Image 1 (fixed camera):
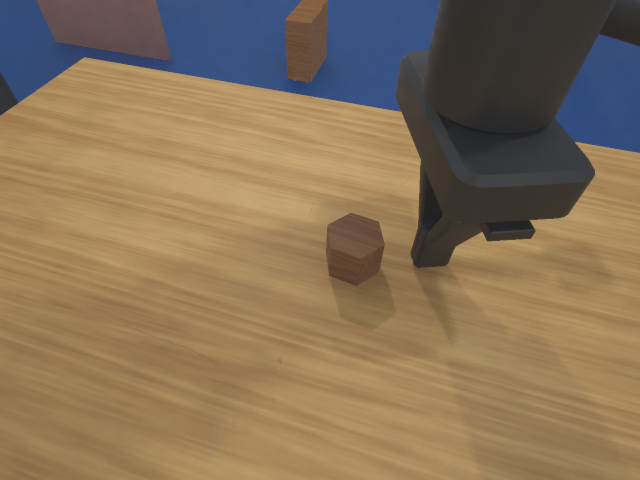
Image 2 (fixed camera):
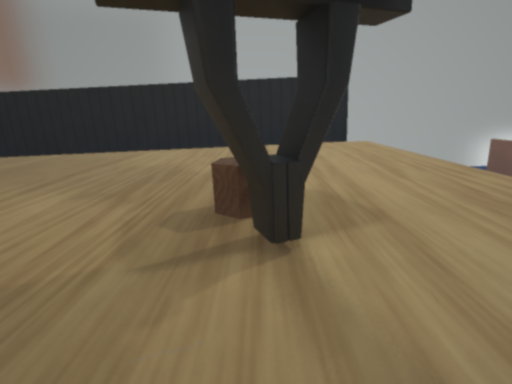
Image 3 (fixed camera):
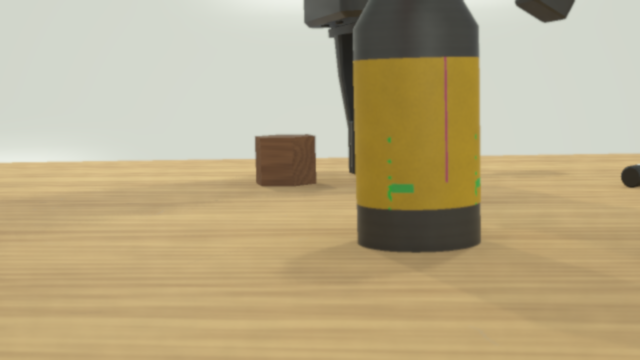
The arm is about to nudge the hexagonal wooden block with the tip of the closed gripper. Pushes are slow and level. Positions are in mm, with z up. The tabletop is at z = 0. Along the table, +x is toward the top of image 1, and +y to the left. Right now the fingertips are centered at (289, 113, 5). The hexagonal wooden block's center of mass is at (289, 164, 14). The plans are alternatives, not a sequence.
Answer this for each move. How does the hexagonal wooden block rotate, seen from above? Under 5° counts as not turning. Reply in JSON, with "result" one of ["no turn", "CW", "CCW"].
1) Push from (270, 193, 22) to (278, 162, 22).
{"result": "CCW"}
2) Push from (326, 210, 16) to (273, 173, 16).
{"result": "CCW"}
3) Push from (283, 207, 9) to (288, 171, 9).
{"result": "no turn"}
